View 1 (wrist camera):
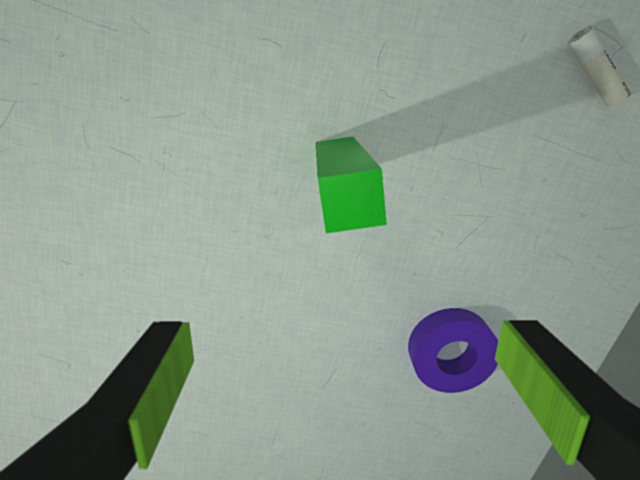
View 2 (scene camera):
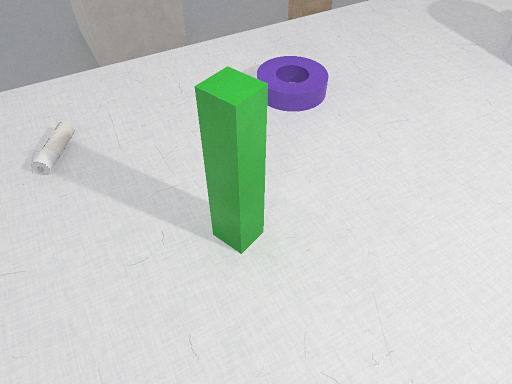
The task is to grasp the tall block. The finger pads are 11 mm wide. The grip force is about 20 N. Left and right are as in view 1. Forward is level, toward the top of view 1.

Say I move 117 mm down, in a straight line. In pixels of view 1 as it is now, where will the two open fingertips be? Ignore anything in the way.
(256, 207) and (399, 207)

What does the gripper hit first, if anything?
Nothing

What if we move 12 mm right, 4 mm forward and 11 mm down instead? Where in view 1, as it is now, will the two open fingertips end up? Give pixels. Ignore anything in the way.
(246, 302) and (524, 301)

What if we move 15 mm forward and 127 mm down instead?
(257, 174) and (397, 175)

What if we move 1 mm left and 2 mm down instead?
(189, 337) and (490, 335)

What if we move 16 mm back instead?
(199, 393) and (488, 390)

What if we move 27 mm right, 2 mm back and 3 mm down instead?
(302, 342) and (595, 340)

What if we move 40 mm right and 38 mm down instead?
(344, 271) and (564, 271)
